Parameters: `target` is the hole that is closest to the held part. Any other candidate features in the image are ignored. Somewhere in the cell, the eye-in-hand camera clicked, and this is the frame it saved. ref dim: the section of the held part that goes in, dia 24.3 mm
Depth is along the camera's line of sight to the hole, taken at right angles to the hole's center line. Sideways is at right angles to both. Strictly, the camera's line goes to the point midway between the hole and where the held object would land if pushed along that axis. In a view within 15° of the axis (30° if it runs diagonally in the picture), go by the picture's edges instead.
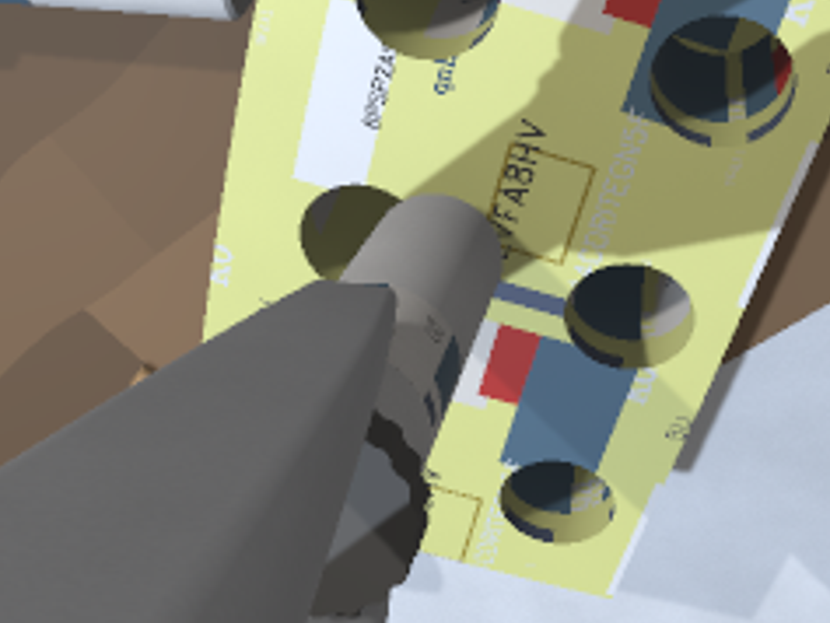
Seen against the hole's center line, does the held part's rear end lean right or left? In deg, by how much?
6 degrees left

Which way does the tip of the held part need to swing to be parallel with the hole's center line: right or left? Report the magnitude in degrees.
6 degrees left

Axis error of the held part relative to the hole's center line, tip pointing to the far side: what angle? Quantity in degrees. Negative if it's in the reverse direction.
+11

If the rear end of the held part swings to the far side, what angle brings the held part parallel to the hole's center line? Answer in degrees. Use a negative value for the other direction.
+11

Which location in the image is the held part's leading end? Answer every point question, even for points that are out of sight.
(438, 255)

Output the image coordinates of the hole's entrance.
(363, 242)

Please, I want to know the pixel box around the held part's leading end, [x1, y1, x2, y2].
[380, 198, 496, 310]

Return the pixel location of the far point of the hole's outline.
(347, 292)

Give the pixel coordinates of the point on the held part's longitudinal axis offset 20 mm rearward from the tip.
(414, 297)

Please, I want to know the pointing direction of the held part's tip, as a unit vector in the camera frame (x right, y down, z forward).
[0.00, -0.35, 0.94]

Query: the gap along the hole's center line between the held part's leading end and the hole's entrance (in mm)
4.2

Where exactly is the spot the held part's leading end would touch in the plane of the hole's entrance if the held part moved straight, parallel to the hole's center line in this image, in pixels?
(441, 242)

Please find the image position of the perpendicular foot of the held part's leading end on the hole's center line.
(358, 254)

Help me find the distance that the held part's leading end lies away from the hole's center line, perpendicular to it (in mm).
15.0
